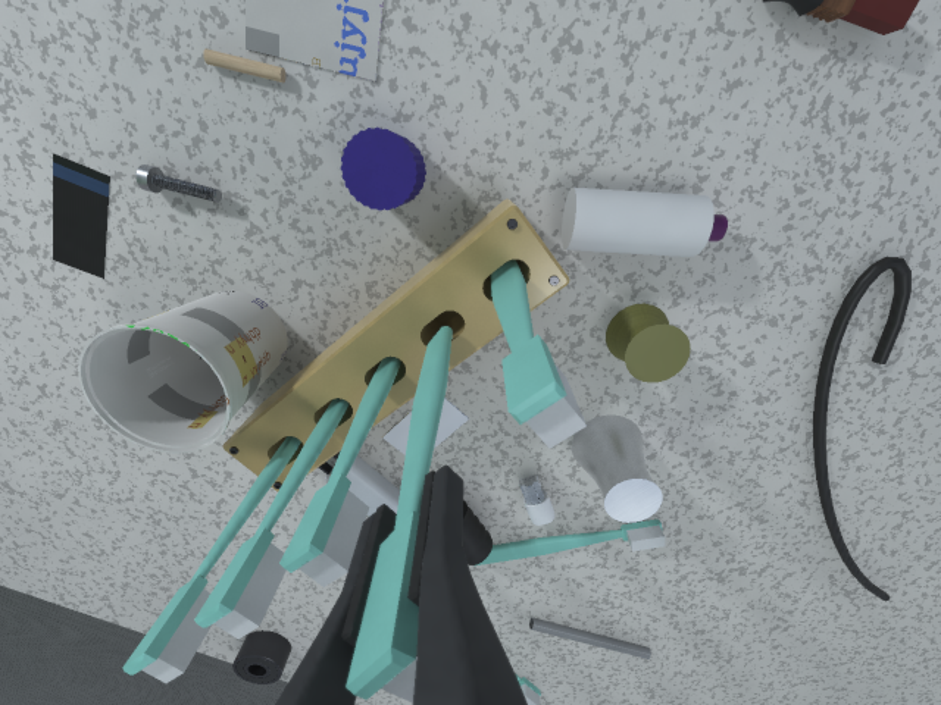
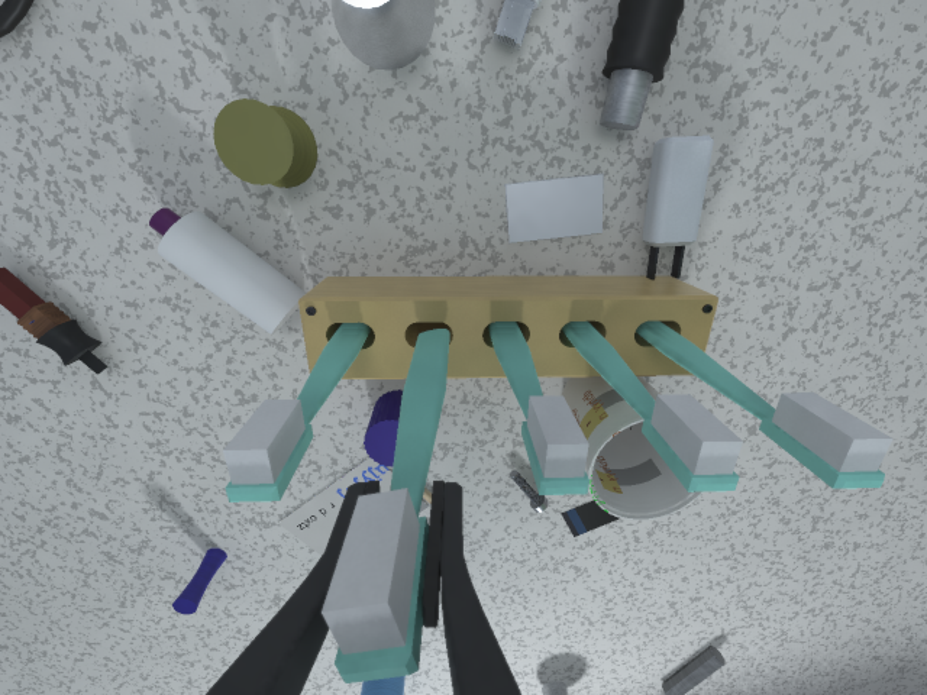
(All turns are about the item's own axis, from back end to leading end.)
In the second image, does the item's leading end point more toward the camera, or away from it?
away
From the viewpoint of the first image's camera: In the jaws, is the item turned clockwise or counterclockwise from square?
counterclockwise
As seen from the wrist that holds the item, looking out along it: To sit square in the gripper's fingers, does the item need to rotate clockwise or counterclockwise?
clockwise
